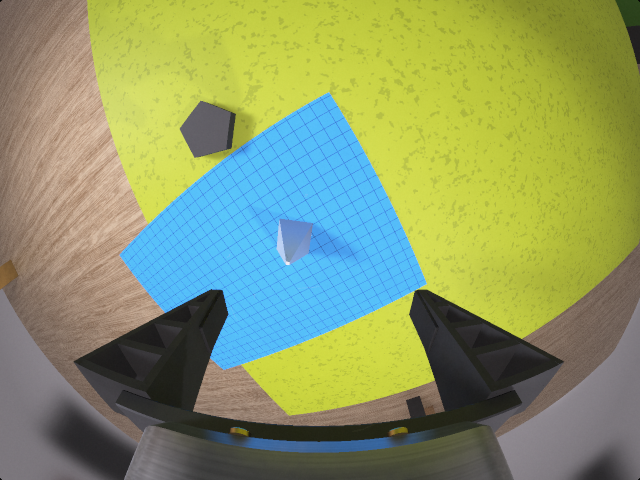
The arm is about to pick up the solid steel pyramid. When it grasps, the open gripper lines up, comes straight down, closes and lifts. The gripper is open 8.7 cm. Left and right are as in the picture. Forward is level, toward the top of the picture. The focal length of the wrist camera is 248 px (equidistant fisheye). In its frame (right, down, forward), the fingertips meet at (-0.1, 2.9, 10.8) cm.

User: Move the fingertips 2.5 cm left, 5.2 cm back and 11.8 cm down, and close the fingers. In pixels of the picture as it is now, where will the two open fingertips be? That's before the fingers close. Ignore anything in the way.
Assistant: (250, 272) and (338, 273)

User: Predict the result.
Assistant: The fingers miss it, and close on air.

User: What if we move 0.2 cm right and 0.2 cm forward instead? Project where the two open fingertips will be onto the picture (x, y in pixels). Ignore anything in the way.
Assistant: (228, 299) and (416, 299)

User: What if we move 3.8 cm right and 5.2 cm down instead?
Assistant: (310, 254) and (438, 253)
